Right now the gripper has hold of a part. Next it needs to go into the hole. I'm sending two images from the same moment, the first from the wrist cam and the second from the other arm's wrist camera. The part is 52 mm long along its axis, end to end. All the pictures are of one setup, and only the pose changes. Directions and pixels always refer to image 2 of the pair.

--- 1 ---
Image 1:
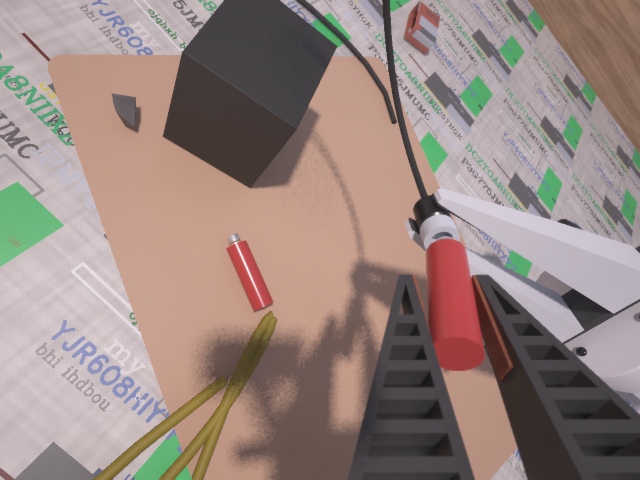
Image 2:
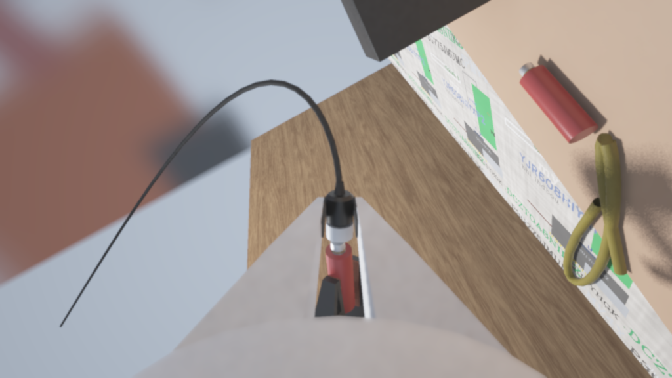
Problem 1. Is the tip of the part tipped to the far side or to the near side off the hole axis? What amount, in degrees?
Near side, 12 degrees

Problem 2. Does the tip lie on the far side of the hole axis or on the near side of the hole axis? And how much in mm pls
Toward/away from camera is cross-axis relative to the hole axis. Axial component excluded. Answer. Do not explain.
Far side, 0.7 mm

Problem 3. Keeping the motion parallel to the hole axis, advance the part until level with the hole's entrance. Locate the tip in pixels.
(337, 234)

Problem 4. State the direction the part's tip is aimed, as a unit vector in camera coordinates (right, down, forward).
[-0.07, -0.83, -0.55]

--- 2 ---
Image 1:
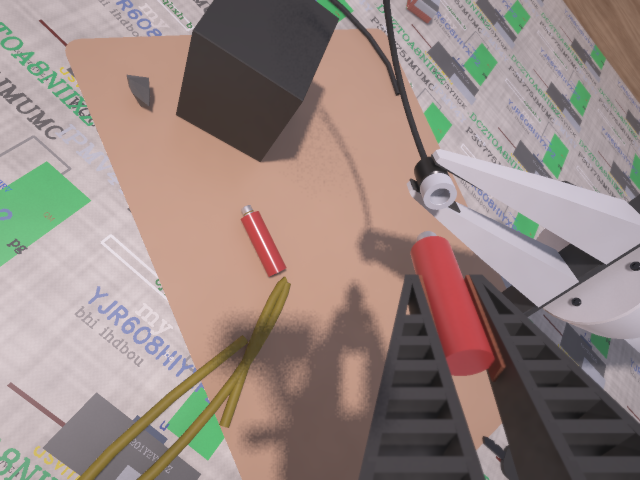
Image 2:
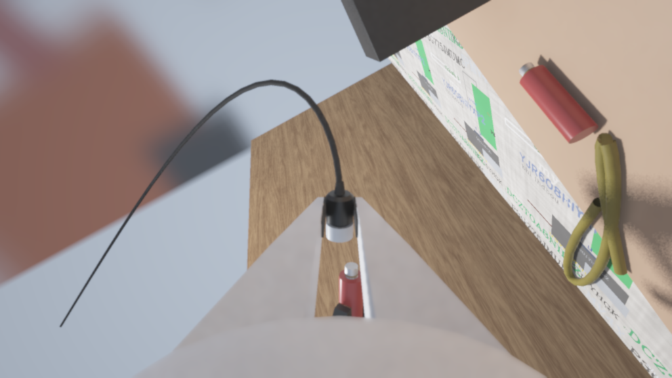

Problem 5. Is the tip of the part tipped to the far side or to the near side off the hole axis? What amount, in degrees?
0 degrees

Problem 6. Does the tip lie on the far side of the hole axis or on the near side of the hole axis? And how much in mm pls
Far side, 9.0 mm

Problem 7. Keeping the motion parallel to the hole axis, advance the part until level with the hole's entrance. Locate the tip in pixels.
(352, 227)

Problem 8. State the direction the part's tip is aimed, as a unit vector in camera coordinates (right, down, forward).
[0.00, -0.93, -0.37]

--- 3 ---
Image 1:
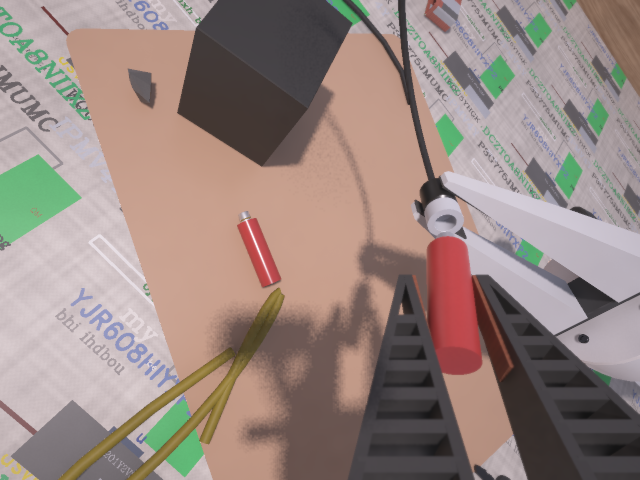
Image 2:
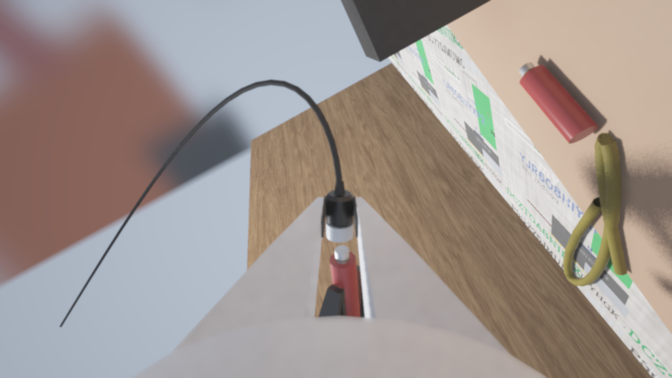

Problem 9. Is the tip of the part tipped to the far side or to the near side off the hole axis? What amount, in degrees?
Near side, 7 degrees

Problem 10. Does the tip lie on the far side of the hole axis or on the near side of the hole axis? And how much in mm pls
Far side, 1.3 mm

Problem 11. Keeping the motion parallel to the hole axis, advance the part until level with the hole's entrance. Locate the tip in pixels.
(341, 234)

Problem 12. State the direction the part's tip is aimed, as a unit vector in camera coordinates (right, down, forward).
[-0.09, -0.87, -0.48]

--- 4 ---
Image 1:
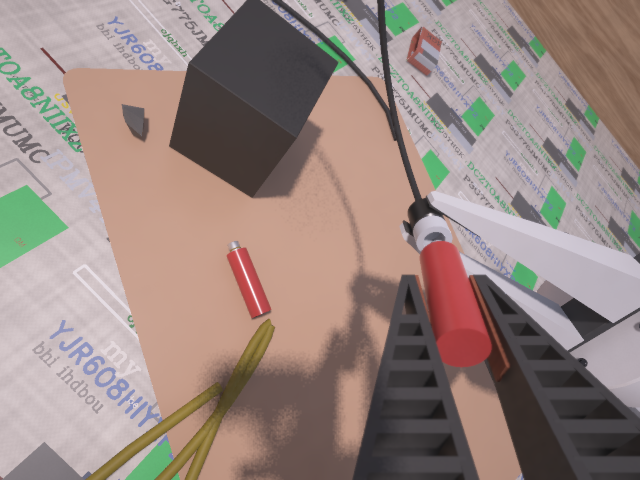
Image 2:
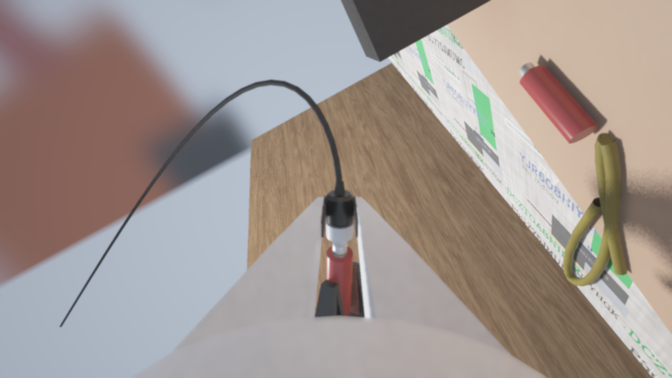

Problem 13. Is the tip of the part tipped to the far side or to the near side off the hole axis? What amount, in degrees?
Near side, 8 degrees

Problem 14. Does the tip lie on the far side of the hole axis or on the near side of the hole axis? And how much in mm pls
Near side, 0.1 mm

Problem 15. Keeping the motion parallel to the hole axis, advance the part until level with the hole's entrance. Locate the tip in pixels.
(339, 235)

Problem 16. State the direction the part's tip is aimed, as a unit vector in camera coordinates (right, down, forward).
[0.01, -0.87, -0.50]
